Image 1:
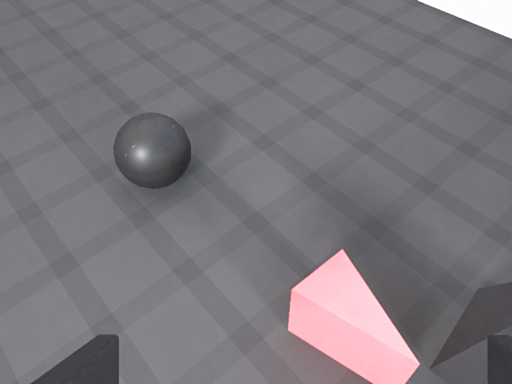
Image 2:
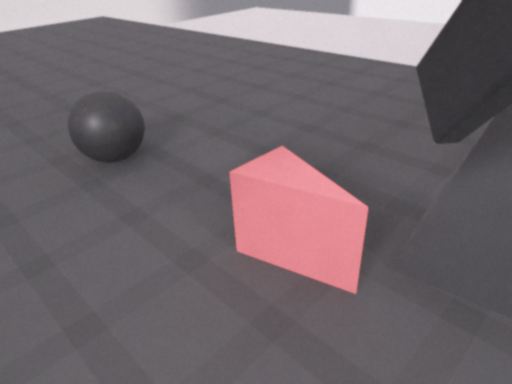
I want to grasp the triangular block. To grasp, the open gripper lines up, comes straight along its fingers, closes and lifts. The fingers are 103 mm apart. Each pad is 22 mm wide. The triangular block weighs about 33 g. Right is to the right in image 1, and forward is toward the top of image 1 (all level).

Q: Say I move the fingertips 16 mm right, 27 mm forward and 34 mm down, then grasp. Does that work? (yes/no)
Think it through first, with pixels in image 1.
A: Open fingertips: (198, 331) and (470, 331)
Their height above the table: 51 mm
Way in: clear.
Between the pads: nothing. They close 2 mm short of it.
Answer: no
